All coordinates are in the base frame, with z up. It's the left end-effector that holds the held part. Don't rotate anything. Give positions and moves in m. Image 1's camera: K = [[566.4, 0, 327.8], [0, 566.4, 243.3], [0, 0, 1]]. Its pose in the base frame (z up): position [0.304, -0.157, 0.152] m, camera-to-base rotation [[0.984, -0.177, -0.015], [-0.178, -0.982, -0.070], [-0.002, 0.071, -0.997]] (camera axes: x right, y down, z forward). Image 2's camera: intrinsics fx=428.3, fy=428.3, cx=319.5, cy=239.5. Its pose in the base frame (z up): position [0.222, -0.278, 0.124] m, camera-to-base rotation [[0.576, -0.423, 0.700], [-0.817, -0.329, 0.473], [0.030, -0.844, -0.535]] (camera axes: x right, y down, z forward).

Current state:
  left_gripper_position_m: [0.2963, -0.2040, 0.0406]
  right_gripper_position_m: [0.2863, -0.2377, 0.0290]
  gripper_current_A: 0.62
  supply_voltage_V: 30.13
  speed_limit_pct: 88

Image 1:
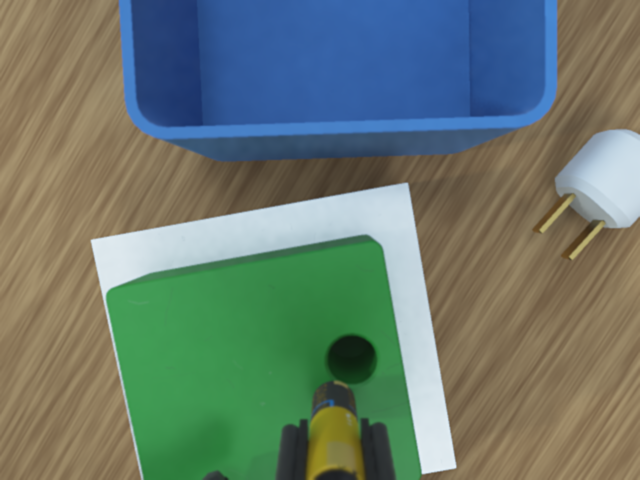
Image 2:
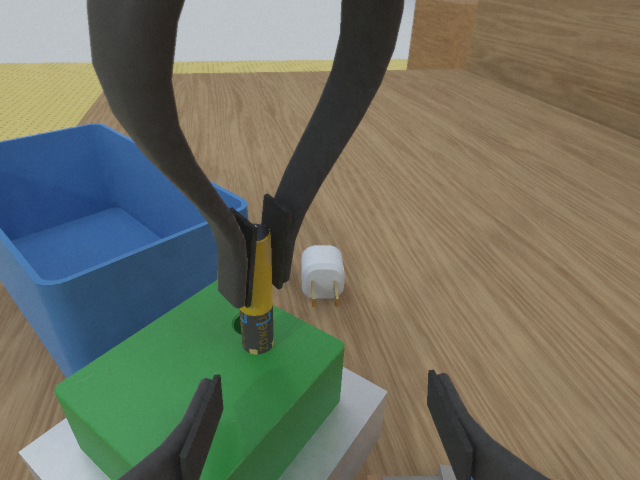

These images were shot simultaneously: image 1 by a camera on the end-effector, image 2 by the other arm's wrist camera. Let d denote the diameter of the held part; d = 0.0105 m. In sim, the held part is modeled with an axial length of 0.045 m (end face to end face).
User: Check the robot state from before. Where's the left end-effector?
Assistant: [0.2963, -0.2040, 0.0406]
